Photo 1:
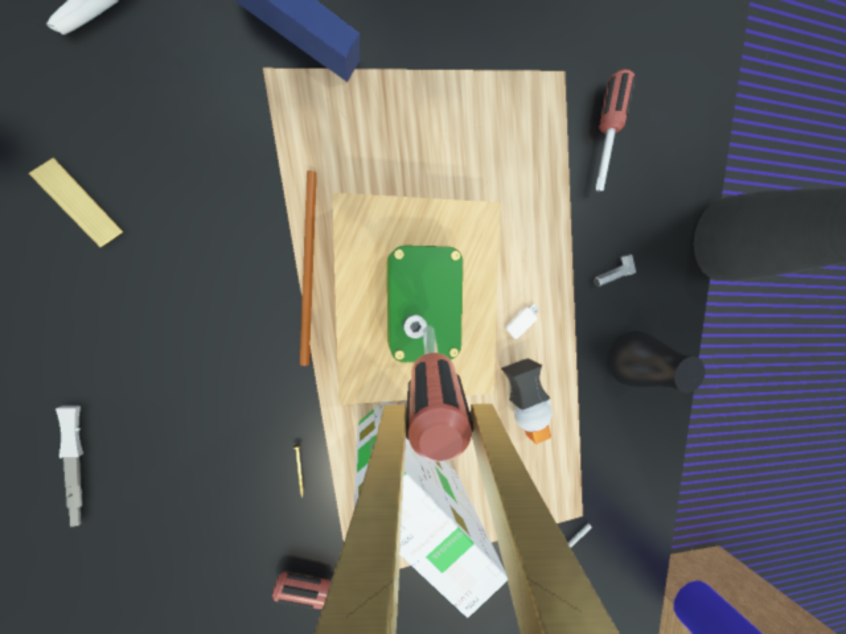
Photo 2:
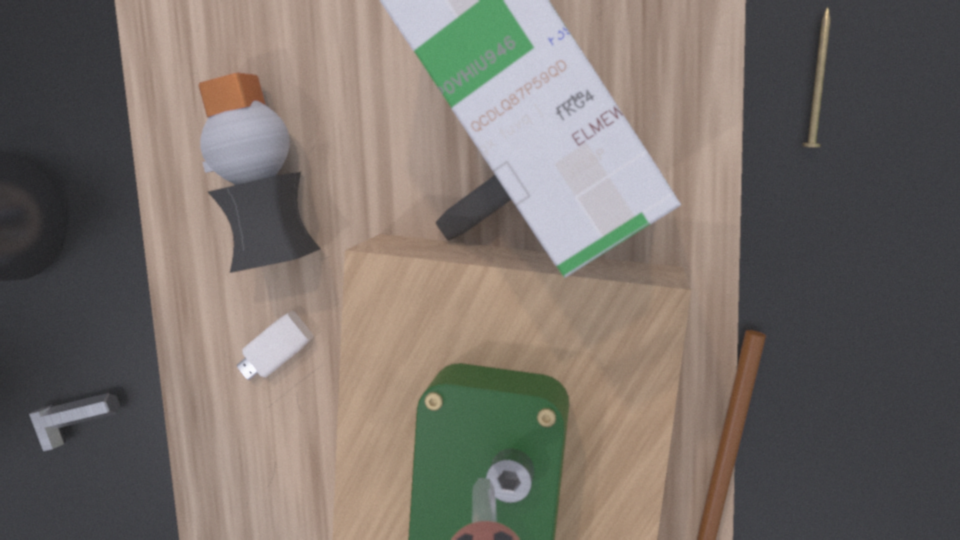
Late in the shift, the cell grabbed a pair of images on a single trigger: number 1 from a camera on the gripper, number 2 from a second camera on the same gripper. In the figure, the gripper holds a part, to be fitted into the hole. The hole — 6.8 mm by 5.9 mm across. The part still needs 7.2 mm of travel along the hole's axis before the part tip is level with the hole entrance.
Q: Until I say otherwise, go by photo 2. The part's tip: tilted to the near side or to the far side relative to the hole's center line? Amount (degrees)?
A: Far side, 12°
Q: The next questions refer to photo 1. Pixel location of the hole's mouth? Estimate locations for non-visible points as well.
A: (415, 326)
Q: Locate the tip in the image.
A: (428, 329)
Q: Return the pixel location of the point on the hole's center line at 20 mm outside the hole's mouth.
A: (422, 332)
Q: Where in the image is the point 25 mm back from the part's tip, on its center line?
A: (430, 347)
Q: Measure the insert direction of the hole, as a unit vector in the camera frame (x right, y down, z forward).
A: [-0.19, -0.12, 0.97]
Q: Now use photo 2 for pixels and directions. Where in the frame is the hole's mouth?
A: (508, 481)
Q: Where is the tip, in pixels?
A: (483, 487)
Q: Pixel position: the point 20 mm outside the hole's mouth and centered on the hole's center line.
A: (497, 515)
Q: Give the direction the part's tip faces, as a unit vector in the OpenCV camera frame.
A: [-0.01, -0.03, 1.00]
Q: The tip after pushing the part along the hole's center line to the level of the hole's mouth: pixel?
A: (488, 475)
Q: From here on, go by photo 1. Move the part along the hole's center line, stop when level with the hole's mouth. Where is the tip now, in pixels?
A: (426, 327)
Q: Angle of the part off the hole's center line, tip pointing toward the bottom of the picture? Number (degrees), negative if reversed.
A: -10
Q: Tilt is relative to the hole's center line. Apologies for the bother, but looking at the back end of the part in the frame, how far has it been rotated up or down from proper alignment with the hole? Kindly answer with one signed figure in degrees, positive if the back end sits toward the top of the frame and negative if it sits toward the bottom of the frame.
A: -10°
